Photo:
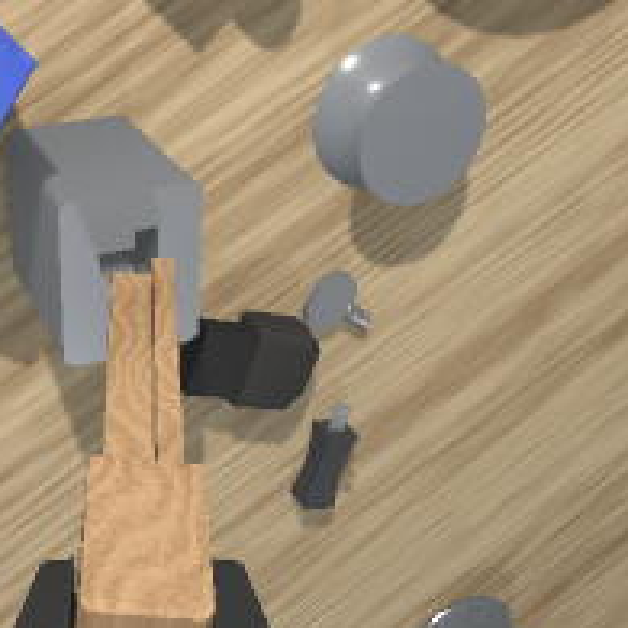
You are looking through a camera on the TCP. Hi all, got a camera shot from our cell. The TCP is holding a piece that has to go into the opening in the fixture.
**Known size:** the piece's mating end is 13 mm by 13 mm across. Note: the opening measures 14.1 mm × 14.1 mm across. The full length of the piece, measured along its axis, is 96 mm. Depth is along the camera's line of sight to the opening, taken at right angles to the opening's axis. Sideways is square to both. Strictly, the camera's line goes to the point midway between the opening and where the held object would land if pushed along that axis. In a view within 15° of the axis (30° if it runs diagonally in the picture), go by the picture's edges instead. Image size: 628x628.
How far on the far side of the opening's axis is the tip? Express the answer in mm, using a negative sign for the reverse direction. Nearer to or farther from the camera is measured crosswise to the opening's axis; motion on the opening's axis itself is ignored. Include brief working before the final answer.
Tip at (140, 279), opening at (128, 260)
Gap along the axis ≈ 2.8 mm
Pushed straight in, it lands at (136, 273)
Its miss has a component of 15.5 px away from the camera
Scale that way ≈ 3.64 px/mm
Offset = 15.5 / 3.64 = 4.3 mm
Final answer: 4.3
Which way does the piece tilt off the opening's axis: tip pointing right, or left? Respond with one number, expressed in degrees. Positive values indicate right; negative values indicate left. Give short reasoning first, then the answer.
Tip at (140, 279)
50 mm back along its center line: (140, 428)
If it were straight, that would be at (241, 408)
The difference has a component of 92.0 px left
At about 5.6 px/mm, that's 92.0 / 5.6 = 16.4 mm
Its rear end leans asin(16.4 / 50) = 19° that way, so its tip points right
Final answer: 19
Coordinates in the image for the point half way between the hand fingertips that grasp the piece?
(141, 580)
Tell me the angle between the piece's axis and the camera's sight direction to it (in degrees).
32°
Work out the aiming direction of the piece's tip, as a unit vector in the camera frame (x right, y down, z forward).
[0.00, -0.46, 0.89]
